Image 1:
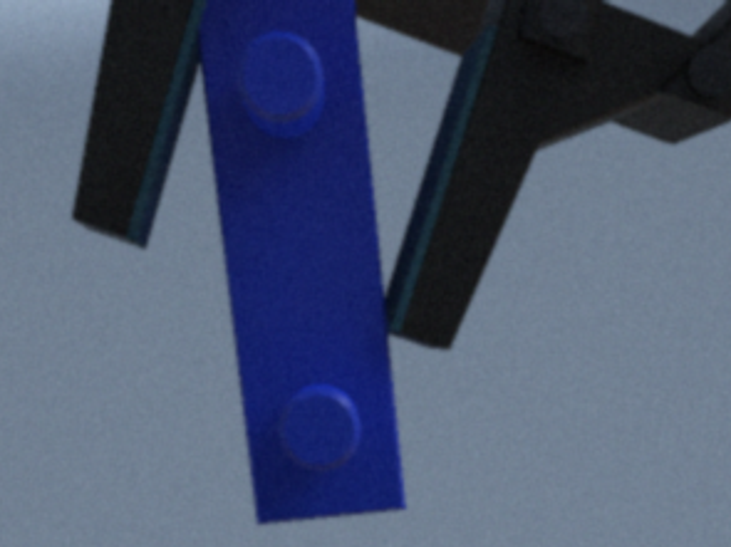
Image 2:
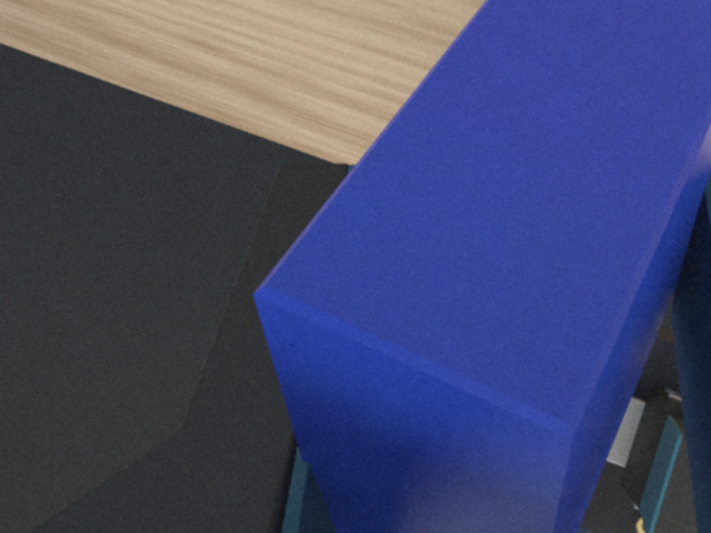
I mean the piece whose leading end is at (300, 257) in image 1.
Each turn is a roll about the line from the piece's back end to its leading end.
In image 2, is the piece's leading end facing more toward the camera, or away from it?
away
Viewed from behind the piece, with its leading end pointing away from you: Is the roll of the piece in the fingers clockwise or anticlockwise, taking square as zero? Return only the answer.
clockwise
